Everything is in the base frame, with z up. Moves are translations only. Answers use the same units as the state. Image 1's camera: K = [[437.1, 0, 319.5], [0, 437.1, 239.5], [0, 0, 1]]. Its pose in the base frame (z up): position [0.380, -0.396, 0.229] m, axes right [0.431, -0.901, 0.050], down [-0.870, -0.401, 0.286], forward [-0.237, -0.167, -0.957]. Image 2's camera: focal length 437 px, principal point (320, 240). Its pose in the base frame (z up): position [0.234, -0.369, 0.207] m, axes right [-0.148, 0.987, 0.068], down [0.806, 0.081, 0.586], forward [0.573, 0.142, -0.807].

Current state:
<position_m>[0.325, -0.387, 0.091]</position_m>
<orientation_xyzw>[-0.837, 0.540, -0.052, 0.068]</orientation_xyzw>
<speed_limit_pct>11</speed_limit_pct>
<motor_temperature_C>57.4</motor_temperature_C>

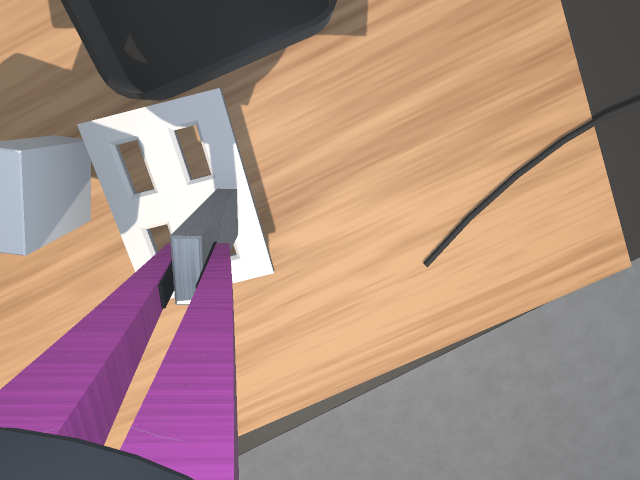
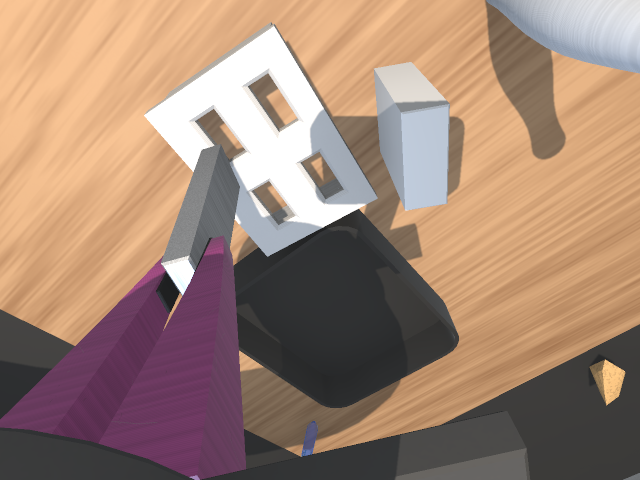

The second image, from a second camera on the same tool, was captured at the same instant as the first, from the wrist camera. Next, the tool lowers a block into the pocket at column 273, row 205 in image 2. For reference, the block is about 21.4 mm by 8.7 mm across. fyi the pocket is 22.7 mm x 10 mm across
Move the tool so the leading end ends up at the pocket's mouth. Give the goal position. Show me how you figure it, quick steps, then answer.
Now at [0.325, -0.387, 0.091]
Move by [0.018, 0.024, -0.001]
x: 0.325 + 0.018 = 0.343
y: -0.387 + 0.024 = -0.363
z: 0.091 - 0.001 = 0.090
Answer: [0.343, -0.363, 0.090]
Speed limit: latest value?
11%
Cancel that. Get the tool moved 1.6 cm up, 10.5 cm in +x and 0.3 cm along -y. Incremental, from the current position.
[0.105, -0.003, 0.016]
